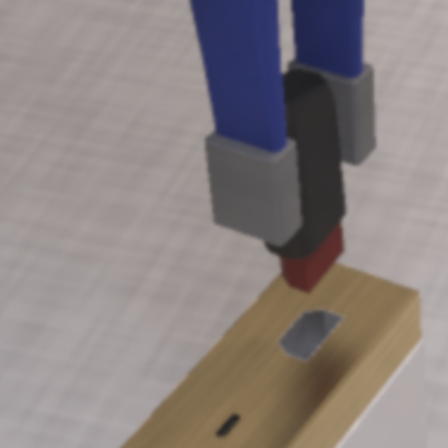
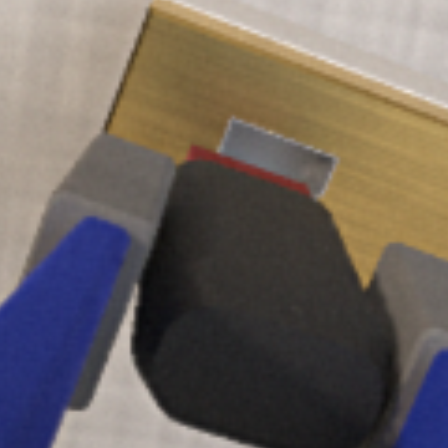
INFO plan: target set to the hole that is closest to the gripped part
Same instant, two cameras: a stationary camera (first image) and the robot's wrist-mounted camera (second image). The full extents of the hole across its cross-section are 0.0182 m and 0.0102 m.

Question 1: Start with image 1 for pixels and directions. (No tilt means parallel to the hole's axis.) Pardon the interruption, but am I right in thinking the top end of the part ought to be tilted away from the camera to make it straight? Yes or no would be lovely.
Yes
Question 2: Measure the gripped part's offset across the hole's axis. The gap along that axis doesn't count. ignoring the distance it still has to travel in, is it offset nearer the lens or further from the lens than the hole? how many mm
further from the lens, 5.7 mm
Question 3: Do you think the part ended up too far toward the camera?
No
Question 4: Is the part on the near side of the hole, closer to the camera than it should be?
No
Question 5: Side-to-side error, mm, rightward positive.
2.3 mm
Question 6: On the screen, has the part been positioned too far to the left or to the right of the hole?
It has been positioned too far to the right.
